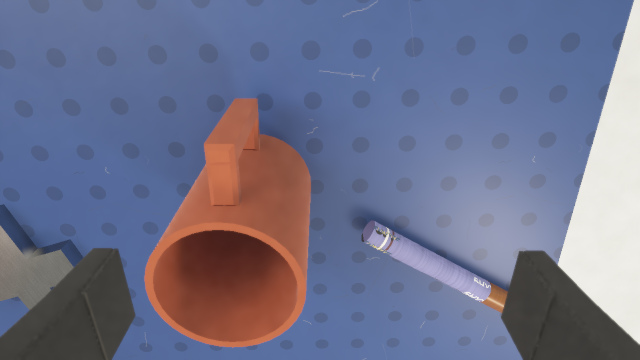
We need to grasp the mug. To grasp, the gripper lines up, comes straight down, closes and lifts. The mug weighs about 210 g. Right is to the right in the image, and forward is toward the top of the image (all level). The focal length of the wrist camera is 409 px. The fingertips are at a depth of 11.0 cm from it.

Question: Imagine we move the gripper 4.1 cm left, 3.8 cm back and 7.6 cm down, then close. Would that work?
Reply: Yes

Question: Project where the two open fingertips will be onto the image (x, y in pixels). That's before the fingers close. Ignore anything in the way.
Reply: [126, 238] and [341, 239]

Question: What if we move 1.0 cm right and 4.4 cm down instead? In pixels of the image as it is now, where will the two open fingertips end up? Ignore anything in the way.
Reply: [205, 201] and [486, 203]
